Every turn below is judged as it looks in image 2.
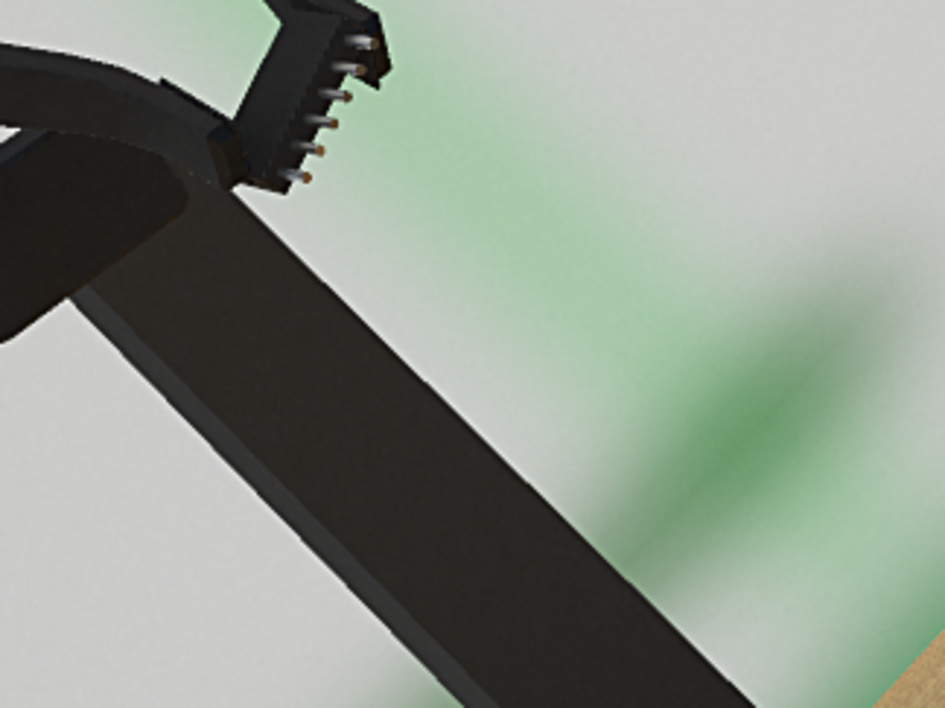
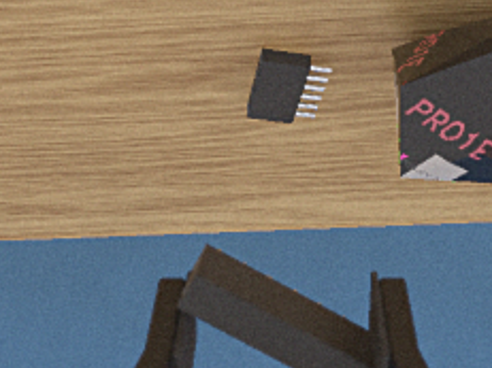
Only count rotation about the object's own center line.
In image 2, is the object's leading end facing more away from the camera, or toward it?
Away
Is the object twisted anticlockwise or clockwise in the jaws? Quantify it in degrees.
Clockwise, 29°
